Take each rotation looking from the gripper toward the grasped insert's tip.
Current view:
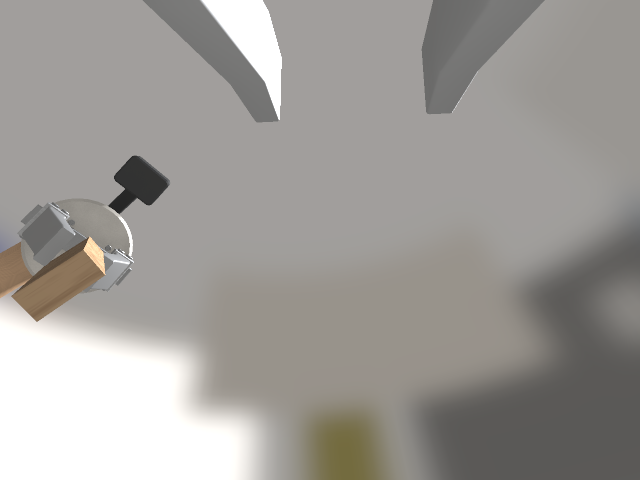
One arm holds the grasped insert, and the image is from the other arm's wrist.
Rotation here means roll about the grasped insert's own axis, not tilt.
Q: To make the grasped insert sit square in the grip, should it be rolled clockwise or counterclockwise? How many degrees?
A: 14.9° clockwise

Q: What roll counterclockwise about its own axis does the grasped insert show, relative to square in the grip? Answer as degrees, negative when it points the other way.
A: 14.9
